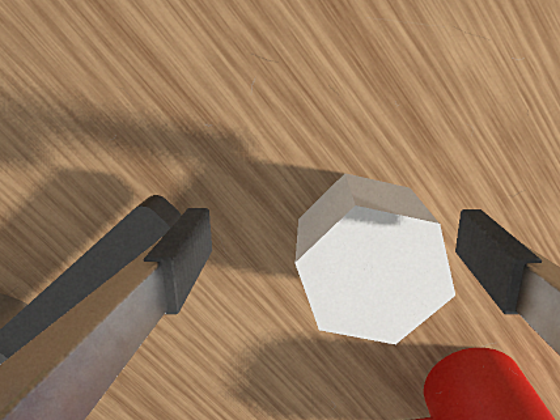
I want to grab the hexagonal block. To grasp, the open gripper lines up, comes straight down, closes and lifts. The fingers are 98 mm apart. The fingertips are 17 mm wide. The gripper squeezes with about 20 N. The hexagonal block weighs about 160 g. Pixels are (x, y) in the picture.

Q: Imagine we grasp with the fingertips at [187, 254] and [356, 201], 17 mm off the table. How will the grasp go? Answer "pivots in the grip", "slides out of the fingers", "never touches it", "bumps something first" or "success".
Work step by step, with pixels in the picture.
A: Way in: a finger hits the hexagonal block at [361, 206].
Answer: bumps something first
